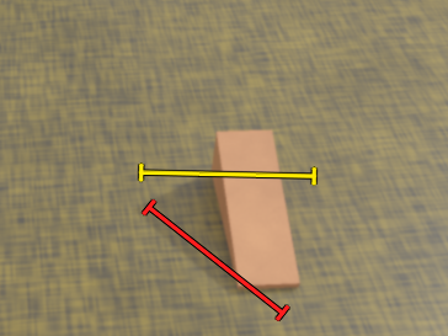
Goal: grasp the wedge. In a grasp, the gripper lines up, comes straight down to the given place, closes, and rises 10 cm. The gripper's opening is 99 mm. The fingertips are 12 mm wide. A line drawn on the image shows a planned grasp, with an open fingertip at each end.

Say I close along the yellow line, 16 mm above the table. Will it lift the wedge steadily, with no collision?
Yes.
